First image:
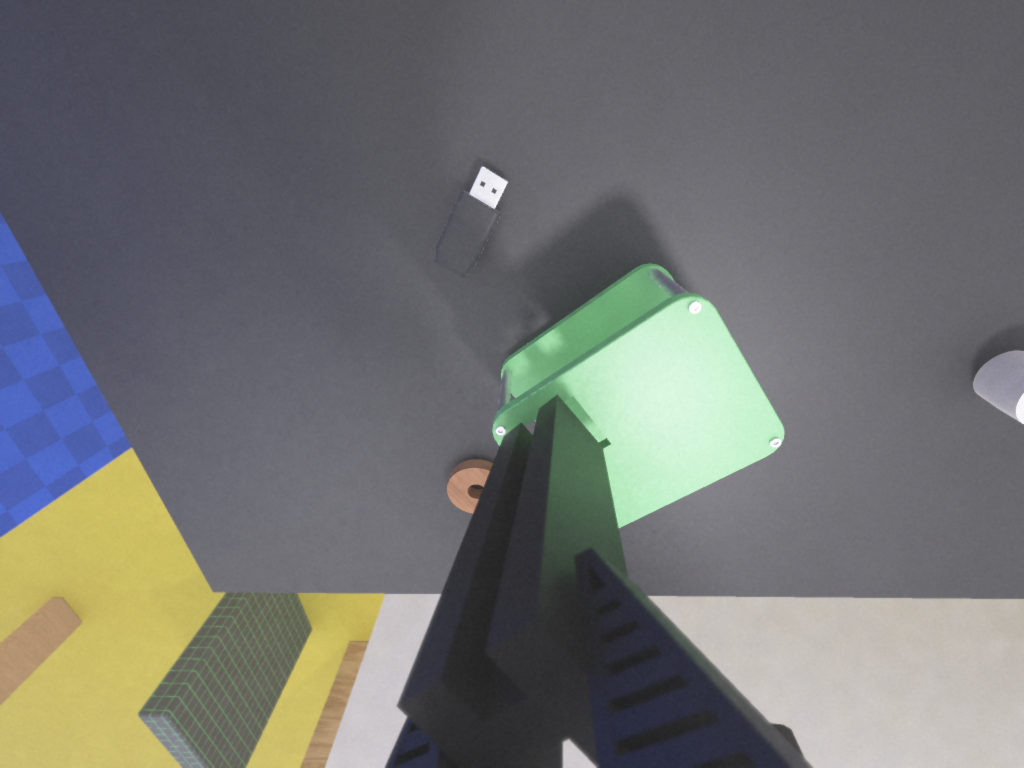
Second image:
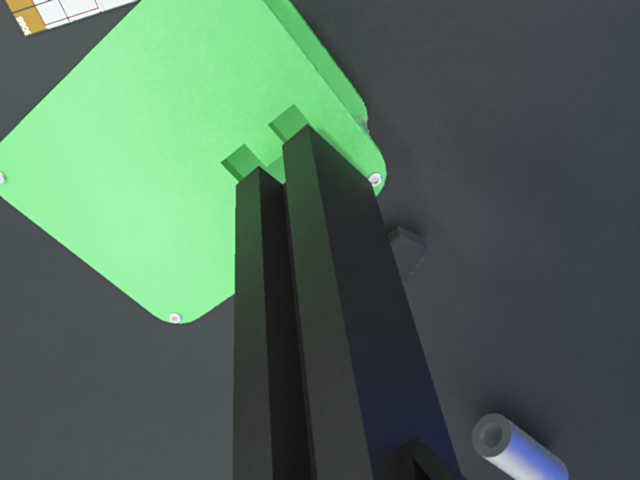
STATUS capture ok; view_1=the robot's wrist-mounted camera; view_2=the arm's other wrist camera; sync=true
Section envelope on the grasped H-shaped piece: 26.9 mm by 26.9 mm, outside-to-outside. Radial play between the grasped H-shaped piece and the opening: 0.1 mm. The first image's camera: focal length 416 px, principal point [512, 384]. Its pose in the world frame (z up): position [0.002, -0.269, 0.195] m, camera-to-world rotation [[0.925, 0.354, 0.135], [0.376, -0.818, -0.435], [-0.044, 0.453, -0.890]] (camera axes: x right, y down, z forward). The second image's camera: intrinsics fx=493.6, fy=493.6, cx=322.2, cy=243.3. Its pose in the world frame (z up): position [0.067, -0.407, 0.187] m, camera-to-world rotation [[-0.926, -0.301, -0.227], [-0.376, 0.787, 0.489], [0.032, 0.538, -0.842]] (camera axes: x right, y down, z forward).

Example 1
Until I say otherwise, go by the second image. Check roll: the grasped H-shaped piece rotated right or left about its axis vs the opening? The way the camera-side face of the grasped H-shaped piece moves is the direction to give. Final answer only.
left
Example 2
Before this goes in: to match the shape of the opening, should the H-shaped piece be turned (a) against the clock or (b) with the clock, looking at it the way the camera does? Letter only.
b
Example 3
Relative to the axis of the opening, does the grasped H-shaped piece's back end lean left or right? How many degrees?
right, 5.7 degrees
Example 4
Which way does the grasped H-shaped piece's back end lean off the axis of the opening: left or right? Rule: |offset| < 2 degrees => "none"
right
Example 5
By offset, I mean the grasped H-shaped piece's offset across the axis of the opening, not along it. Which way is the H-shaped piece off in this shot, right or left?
It's off to the right.
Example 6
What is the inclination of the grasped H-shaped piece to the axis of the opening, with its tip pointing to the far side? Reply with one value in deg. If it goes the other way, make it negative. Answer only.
-11.7
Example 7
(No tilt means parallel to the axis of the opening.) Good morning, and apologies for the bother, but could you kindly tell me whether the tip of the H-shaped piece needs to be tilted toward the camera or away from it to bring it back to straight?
Away
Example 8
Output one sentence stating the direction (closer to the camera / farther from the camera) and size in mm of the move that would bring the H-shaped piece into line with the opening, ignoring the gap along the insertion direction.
Move it 1.6 mm closer to the camera.
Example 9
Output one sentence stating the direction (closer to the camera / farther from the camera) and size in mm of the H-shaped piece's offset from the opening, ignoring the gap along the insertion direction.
The H-shaped piece is 1.6 mm farther from the camera.
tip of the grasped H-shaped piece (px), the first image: [552, 441]
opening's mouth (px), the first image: [563, 437]
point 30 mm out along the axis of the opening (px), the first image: [570, 488]
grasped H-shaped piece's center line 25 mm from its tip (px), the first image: [549, 471]
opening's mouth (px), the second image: [287, 169]
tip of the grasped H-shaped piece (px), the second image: [304, 183]
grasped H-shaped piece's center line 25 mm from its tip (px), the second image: [314, 246]
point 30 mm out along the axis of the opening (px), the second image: [284, 222]
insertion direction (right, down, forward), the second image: [-0.03, -0.54, 0.84]
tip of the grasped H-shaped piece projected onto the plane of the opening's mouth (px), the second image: [304, 175]
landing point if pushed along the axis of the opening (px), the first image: [552, 433]
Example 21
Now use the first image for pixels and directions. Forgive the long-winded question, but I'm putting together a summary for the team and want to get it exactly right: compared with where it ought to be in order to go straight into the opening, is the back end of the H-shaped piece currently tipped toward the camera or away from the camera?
Toward
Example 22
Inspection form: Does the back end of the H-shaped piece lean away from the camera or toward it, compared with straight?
The back end leans 12.5° toward the camera.
